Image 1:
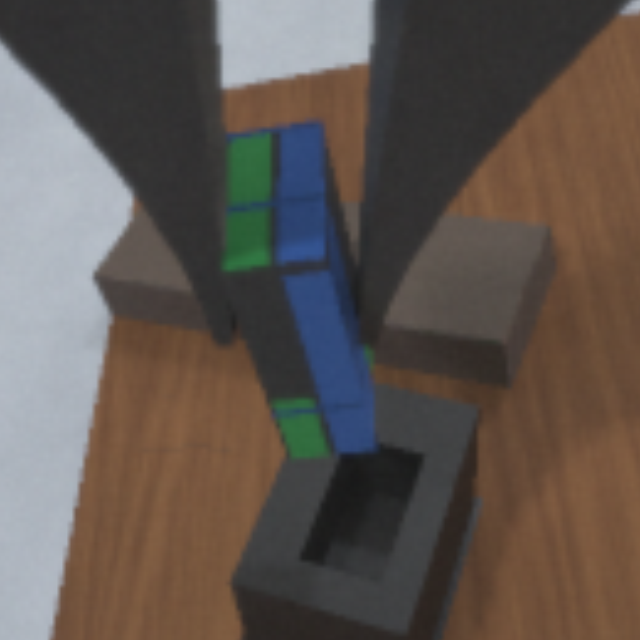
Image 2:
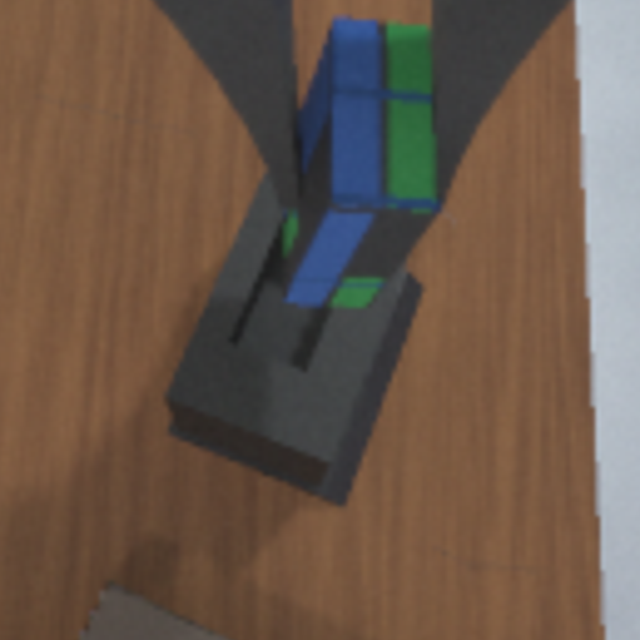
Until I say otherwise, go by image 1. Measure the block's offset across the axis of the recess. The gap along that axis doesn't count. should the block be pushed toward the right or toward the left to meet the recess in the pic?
toward the right
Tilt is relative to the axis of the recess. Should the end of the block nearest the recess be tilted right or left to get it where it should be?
left
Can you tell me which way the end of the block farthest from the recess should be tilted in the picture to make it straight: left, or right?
Right
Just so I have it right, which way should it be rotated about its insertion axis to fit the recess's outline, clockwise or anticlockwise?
Clockwise
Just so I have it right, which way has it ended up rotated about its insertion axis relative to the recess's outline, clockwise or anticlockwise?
Anticlockwise
